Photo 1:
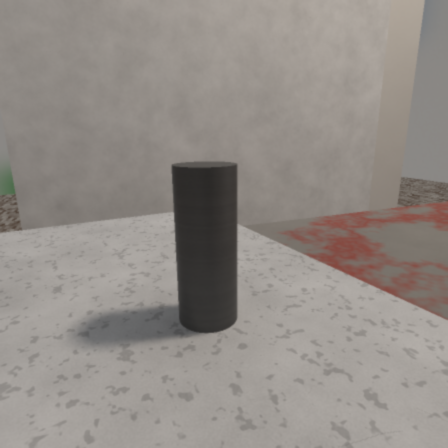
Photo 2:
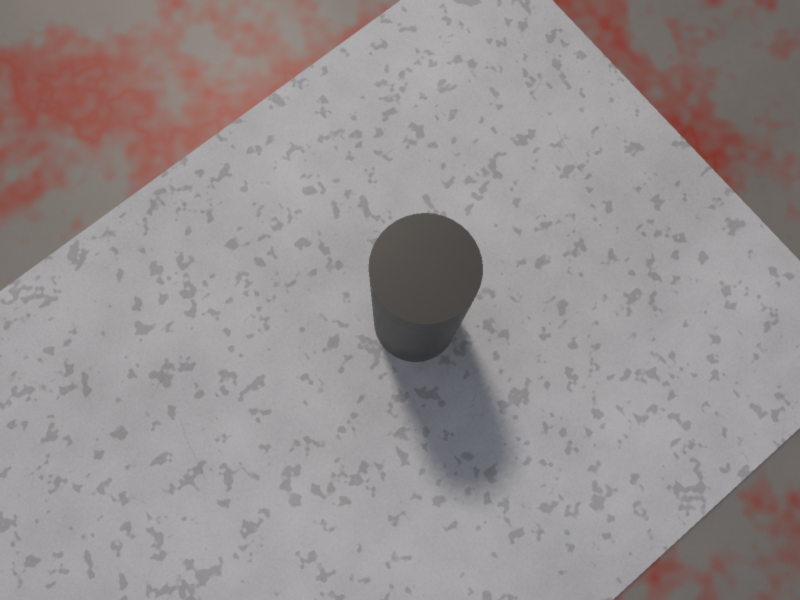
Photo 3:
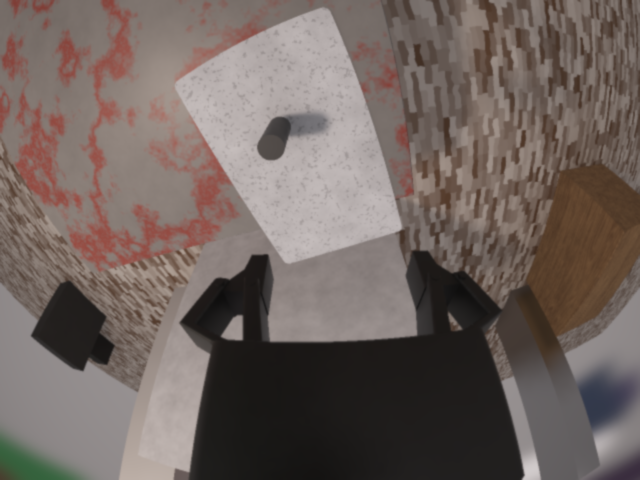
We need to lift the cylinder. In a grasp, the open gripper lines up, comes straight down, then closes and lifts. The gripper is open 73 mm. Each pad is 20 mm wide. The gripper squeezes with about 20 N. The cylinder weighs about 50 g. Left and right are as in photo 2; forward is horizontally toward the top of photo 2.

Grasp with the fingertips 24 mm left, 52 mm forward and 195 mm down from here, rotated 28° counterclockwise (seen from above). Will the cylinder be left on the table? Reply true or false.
false
